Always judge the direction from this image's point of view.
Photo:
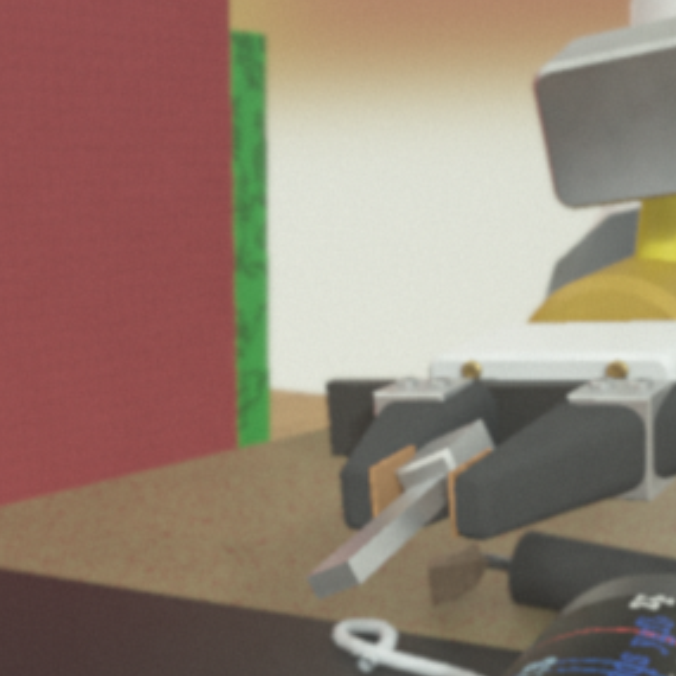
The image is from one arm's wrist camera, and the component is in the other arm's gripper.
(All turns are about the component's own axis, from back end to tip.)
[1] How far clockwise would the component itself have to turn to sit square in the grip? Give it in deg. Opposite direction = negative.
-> +23.3
